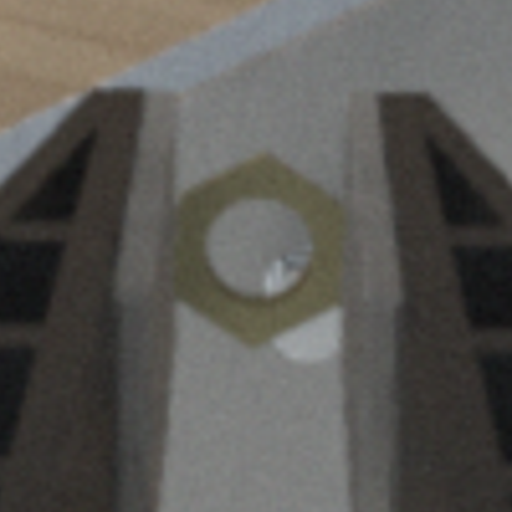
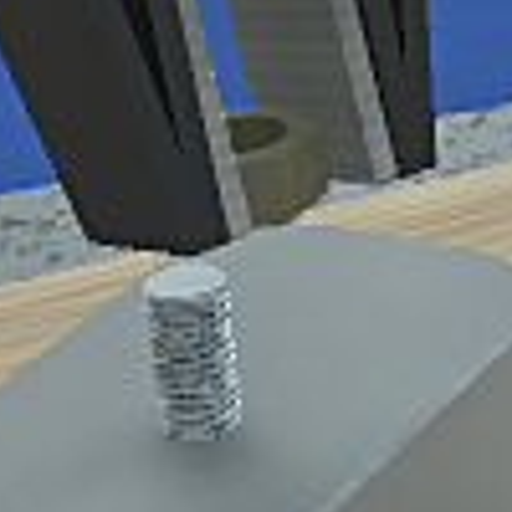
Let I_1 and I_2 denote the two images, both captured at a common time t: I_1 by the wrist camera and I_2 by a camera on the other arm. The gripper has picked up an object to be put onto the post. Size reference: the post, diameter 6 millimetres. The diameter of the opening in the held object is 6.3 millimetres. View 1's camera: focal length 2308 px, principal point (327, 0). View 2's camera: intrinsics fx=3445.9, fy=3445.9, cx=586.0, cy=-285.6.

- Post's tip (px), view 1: (310, 314)
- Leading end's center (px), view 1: (259, 242)
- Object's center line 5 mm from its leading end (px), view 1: (259, 253)
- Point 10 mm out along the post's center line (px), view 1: (312, 340)
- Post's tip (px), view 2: (184, 280)
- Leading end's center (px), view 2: (251, 201)
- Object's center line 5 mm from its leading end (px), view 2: (243, 135)
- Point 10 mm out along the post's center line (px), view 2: (169, 151)
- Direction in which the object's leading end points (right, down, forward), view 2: [0.08, 0.95, 0.29]
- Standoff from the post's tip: 6.8 mm
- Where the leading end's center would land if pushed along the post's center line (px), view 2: (260, 290)
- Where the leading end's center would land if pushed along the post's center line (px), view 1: (260, 230)
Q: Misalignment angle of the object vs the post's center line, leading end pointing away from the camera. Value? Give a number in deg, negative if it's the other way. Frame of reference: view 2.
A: 0
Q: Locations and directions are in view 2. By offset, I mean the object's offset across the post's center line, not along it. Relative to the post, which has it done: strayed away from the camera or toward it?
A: toward
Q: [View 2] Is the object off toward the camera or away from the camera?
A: toward the camera
